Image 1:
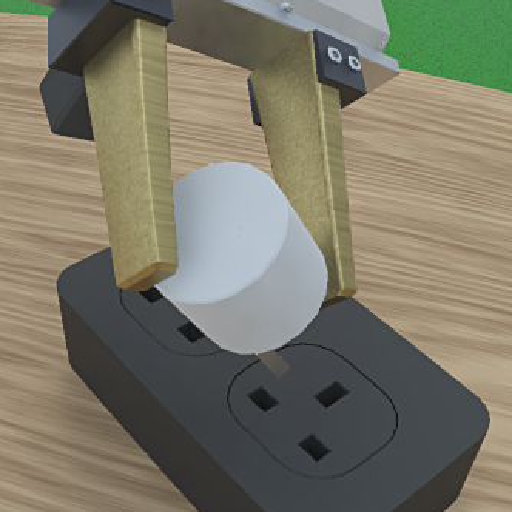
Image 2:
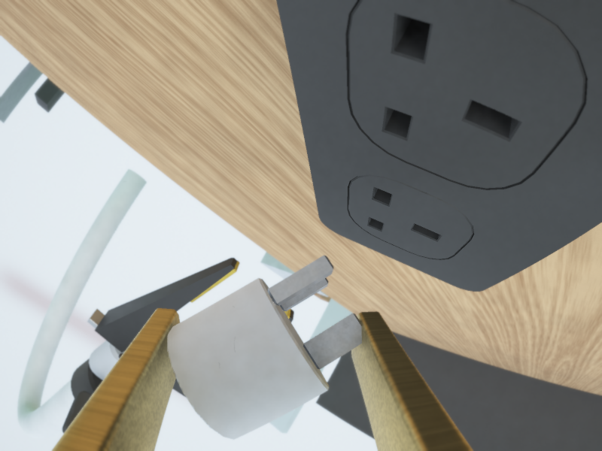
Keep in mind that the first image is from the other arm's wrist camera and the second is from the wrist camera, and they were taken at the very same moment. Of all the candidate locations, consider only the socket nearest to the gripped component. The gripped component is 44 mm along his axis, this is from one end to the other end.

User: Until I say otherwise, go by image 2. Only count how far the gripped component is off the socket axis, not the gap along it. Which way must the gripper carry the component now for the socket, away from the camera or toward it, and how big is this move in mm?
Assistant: Away from the camera, 10.6 mm.
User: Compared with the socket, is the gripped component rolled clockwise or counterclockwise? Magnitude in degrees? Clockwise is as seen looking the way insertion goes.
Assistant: 6° clockwise
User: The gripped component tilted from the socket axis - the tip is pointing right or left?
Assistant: right
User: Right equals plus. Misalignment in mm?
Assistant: -6.1 mm
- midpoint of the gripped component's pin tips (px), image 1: x=281, y=314
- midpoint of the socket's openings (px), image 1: x=312, y=406
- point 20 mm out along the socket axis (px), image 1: x=320, y=359
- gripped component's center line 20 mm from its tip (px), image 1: x=251, y=278
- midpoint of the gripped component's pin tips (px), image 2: x=346, y=301
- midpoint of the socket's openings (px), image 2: x=405, y=223
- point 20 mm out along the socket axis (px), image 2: x=380, y=278
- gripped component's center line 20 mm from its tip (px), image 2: x=281, y=340
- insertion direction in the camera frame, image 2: [0.47, -0.83, 0.29]
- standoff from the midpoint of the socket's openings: 32.2 mm
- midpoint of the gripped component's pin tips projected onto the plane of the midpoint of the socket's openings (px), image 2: x=392, y=202
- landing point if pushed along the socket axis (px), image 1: x=272, y=393
